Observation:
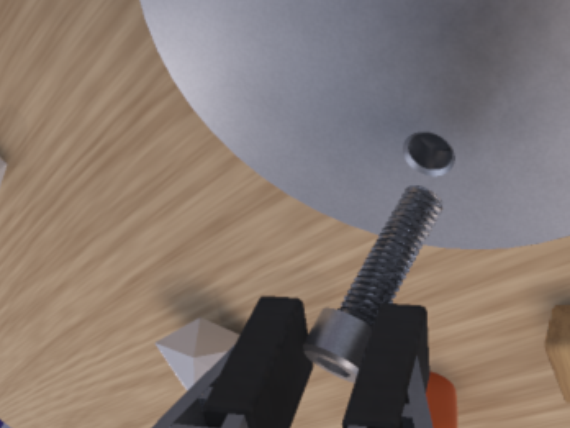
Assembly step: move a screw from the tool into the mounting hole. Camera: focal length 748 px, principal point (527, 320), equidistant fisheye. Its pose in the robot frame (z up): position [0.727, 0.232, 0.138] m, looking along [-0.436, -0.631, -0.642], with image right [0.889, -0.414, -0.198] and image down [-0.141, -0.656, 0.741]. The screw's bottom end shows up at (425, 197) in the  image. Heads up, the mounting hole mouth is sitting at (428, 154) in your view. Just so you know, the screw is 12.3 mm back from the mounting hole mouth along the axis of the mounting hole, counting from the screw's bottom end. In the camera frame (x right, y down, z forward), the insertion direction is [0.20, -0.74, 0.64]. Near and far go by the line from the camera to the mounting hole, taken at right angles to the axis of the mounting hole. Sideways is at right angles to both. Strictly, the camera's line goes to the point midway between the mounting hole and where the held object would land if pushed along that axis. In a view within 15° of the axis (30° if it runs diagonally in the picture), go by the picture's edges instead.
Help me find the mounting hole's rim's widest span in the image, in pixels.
46 px

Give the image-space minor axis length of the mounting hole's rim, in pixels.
35 px

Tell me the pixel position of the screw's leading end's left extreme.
(406, 187)

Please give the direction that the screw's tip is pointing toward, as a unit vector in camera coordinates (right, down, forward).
[0.38, -0.85, 0.37]

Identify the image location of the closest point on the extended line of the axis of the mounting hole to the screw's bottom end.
(409, 193)

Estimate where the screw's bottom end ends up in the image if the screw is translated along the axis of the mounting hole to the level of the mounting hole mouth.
(444, 157)

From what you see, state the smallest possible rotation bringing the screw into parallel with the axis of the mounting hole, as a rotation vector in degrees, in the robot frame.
[-10, 17, 0]

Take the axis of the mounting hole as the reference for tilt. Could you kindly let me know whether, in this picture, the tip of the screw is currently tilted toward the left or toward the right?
The tip is tilted toward the right.

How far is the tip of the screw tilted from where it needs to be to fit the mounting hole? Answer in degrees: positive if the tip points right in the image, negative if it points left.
+4°

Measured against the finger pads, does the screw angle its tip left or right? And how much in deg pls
right, 19 degrees

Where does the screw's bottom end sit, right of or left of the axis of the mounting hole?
right

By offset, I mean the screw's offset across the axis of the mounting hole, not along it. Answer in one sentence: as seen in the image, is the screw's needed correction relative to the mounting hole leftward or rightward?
Its needed correction is leftward.

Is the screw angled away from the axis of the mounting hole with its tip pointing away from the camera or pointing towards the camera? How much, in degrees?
towards, 20 degrees

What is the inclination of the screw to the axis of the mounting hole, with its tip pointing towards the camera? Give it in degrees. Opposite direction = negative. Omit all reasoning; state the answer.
20

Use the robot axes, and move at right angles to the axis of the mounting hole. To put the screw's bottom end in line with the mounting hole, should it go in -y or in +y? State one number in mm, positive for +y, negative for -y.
1.7
